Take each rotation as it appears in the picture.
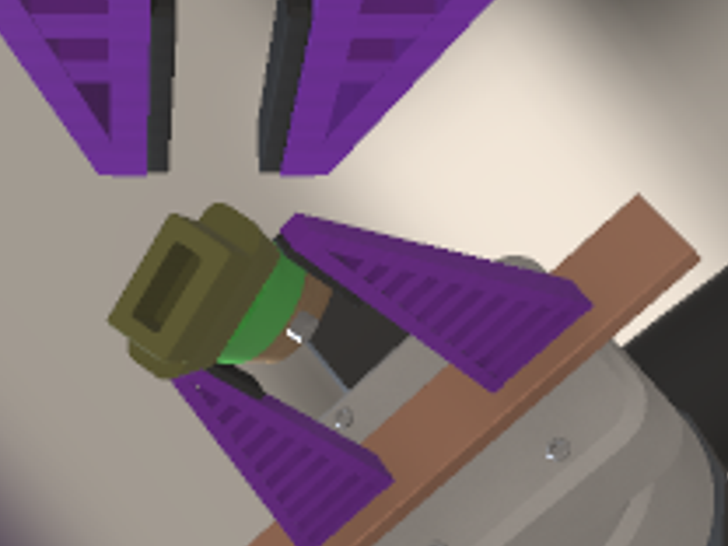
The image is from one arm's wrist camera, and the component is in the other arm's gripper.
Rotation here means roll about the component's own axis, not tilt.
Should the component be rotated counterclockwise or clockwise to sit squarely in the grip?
clockwise
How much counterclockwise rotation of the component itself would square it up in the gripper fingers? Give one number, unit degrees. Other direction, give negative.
-14
